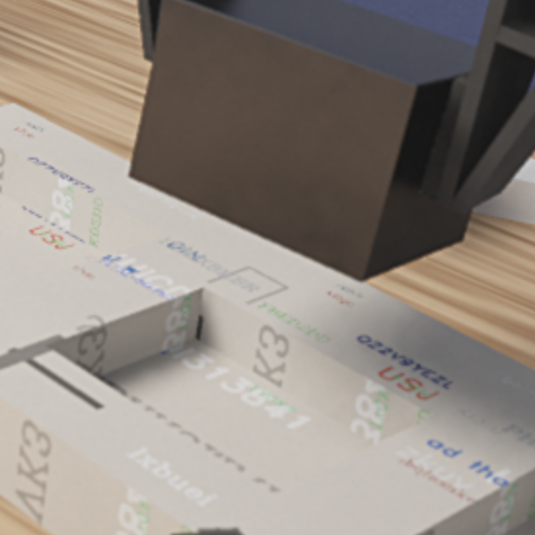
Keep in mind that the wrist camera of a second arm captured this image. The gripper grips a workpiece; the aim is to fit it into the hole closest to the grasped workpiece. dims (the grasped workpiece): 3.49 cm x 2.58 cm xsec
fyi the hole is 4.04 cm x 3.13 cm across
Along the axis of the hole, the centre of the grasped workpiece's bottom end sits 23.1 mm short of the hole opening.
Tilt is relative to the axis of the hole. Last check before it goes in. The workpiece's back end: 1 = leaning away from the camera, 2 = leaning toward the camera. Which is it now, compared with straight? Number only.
1
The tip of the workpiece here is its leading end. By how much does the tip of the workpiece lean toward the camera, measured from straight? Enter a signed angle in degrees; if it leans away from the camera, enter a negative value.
4.6°
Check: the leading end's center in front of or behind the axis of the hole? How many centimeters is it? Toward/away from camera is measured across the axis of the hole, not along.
Behind, 0.53 cm
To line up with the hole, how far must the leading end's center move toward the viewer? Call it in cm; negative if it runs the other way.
0.53
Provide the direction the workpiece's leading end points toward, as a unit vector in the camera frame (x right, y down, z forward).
[-0.16, 0.91, 0.37]
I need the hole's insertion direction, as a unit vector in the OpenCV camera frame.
[-0.08, 0.90, 0.43]
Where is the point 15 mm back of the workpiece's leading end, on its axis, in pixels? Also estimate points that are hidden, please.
(322, 99)
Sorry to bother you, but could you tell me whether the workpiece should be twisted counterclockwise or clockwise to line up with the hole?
Clockwise
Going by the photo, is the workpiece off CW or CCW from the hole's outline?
It's off 7.0° CCW.
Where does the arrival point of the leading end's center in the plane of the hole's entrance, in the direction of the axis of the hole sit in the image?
(265, 365)
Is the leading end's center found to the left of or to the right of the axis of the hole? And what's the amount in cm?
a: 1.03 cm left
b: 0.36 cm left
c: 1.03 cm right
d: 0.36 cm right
d
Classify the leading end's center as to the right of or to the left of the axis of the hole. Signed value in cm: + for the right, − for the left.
0.36
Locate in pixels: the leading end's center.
(294, 210)
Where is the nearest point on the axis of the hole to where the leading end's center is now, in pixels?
(263, 222)
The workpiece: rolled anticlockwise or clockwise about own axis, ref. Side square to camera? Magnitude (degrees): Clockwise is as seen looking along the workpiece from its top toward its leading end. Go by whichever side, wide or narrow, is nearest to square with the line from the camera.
Clockwise, 27.4°
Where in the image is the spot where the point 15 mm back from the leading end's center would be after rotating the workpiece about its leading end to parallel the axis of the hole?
(314, 101)
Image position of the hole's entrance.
(235, 379)
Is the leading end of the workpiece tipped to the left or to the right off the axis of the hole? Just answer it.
Left
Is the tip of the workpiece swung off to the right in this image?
No.
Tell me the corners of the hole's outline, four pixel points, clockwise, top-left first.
(44, 345), (203, 287), (433, 415), (274, 493)
